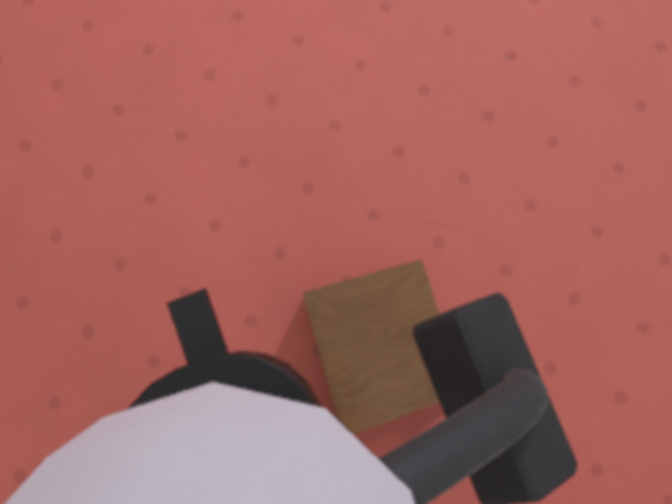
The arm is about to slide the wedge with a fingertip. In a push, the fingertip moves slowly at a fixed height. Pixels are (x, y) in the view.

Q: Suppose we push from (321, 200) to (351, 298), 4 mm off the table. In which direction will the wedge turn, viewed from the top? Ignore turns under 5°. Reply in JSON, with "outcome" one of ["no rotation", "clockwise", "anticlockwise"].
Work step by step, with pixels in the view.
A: In the view, it goes mostly down.
The center of mass is at (367, 348).
The push's line passes through the center of mass.
Pushing down, through the center of mass, slides it with almost no turn.
Answer: {"outcome": "no rotation"}
